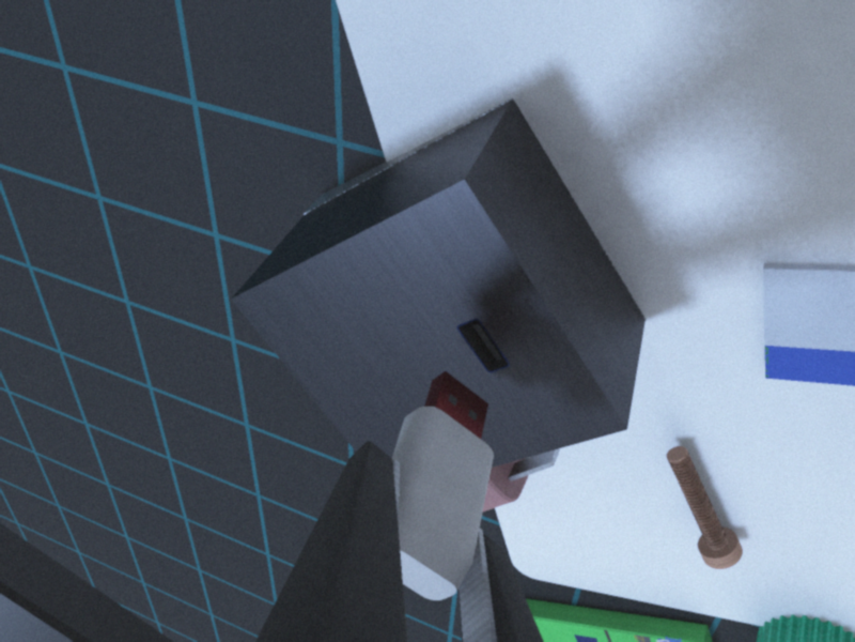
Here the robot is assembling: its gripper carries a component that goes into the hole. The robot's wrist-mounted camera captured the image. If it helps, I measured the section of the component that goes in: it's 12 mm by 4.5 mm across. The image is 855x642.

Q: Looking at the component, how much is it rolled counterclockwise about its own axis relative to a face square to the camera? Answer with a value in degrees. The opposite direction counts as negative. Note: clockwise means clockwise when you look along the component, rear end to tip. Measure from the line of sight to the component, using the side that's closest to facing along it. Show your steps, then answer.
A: Across its tip, its midline runs from (438, 374) to (482, 407)
Square to the camera, that would run from (431, 384) to (489, 398)
So it's rolled about 32° clockwise
=> -32
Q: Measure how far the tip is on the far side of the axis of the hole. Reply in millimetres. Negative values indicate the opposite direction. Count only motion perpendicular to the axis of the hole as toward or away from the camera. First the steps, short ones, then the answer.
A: Tip at (460, 391), hole at (483, 346)
Gap along the axis ≈ 10.5 mm
Pushed straight in, it lands at (473, 360)
Its miss has a component of 16.8 px away from the camera
Scale that way ≈ 3.65 px/mm
Offset = 16.8 / 3.65 = 4.6 mm
=> 4.6
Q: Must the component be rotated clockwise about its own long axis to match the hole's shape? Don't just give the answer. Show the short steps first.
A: Across its tip, its midline runs from (438, 374) to (482, 407)
Matched to the hole, that would run from (443, 372) to (477, 410)
So it's rolled about 14° counterclockwise
=> yes
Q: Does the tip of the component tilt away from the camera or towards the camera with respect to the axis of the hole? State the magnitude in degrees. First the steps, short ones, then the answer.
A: If it were straight, the component would be seen about 43° from end-on
It's seen about 48° from end-on
Its rear end leans 48 - 43 = 5° away from the camera, so its tip points towards the camera
=> towards, 5 degrees
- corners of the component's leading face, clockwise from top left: (431, 379), (445, 369), (489, 403), (475, 412)
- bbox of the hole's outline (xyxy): [457, 319, 509, 372]
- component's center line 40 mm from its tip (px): (417, 562)
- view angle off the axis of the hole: 39 degrees
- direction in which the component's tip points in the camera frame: [0.21, -0.66, 0.72]
